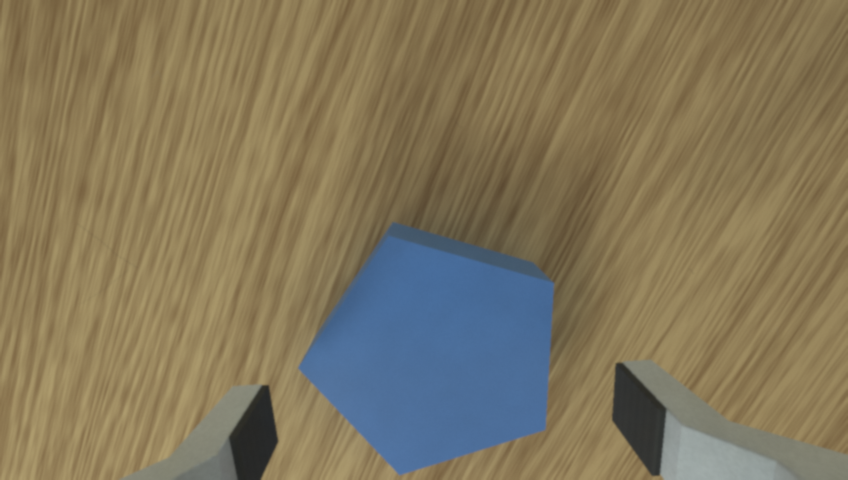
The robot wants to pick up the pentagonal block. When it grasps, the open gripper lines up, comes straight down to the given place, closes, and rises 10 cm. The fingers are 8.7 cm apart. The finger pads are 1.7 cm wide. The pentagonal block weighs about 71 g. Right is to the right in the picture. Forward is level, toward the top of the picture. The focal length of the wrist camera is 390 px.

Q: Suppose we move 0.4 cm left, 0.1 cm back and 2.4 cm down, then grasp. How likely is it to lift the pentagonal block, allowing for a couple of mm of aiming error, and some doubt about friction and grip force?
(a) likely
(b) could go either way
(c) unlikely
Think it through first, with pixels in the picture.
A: Open fingertips: [286, 366] and [562, 349]
Their height above the table: 1.1 cm
Way in: clear.
The fingers overlap it by 0.9 cm from their tips.
Width at the pads: 7.3 cm
Once gripped, the pads press on it head-on.
Weight: about 71 g
Center of mass: [435, 346], 0.5 cm horizontally from the middle of where it's gripped
The pads can hold that.
Answer: a

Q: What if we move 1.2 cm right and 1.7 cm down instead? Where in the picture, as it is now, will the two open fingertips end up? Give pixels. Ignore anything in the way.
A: [335, 374] and [624, 356]
